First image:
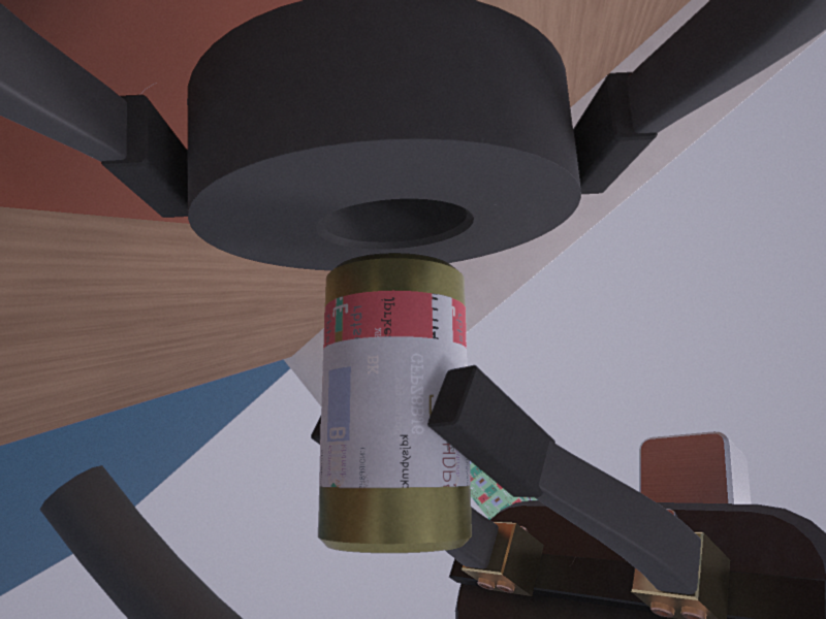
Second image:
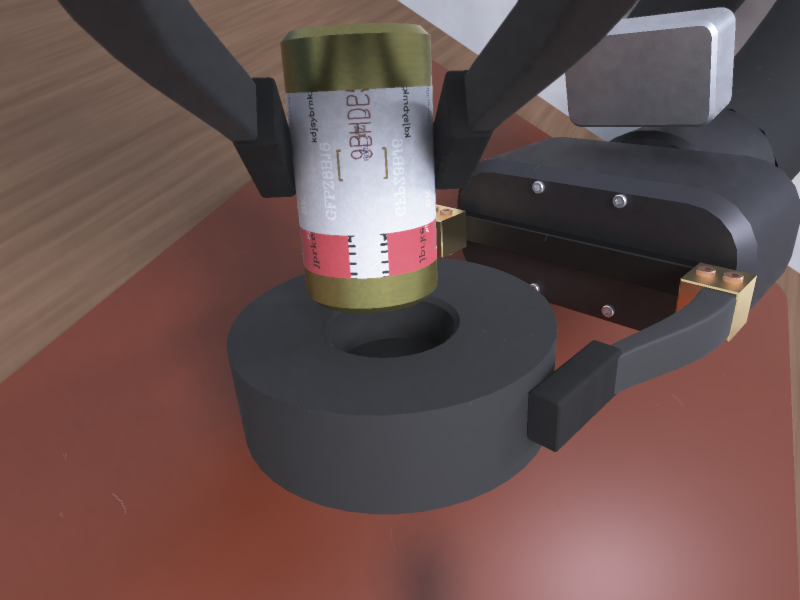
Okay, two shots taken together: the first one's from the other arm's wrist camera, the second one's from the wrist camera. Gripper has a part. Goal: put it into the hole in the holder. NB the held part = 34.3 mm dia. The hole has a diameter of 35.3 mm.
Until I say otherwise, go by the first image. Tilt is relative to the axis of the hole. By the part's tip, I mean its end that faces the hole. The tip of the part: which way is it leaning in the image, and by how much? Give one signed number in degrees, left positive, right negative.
-3.8°
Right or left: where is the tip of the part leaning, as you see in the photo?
right
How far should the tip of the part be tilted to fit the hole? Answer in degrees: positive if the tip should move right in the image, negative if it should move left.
-3.8°
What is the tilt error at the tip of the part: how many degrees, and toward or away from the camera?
4.7° away from the camera
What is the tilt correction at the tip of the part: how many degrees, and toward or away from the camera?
4.7° toward the camera
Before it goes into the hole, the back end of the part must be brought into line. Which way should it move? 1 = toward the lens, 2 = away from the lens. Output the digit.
2
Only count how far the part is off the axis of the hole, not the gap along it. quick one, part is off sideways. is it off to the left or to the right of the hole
to the left
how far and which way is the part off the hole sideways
1 mm left
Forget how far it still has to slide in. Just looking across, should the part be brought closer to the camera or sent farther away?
closer
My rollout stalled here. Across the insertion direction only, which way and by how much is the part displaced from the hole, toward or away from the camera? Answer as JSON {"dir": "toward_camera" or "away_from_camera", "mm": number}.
{"dir": "away_from_camera", "mm": 5}
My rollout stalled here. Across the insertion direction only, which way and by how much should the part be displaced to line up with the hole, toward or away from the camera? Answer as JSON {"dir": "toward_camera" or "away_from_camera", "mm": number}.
{"dir": "toward_camera", "mm": 5}
